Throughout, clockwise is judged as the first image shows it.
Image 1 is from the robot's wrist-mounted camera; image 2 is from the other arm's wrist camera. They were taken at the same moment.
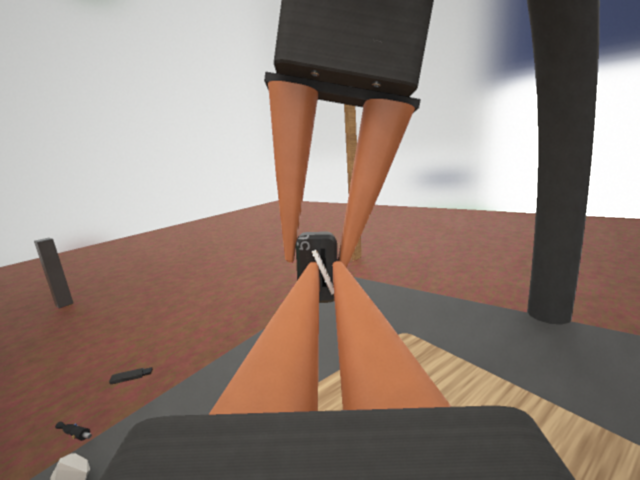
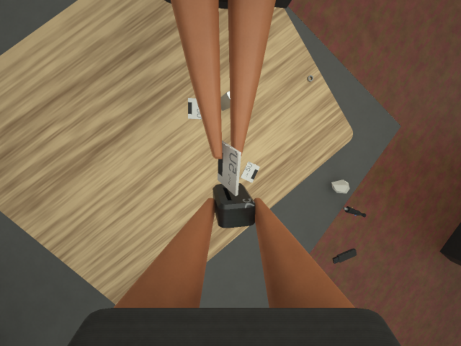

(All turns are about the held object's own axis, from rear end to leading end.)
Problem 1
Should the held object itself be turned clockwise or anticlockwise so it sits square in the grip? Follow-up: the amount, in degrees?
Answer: Clockwise, 23.3°
